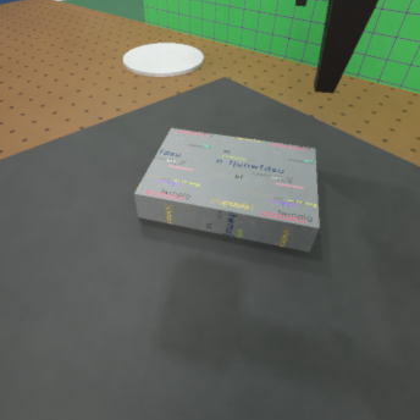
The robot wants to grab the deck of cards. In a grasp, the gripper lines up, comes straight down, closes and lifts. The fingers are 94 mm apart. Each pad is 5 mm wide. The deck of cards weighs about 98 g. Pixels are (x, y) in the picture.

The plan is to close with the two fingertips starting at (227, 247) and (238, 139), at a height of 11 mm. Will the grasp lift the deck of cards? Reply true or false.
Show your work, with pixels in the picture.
Way in: clear.
The fingers overlap it by 8 mm from their tips.
Width at the pads: 68 mm
Once gripped, the pads press on it about 5° from head-on.
Weight: about 98 g
Center of mass: (230, 181), 3 mm horizontally from the middle of where it's gripped
The pads can hold that.
Answer: true
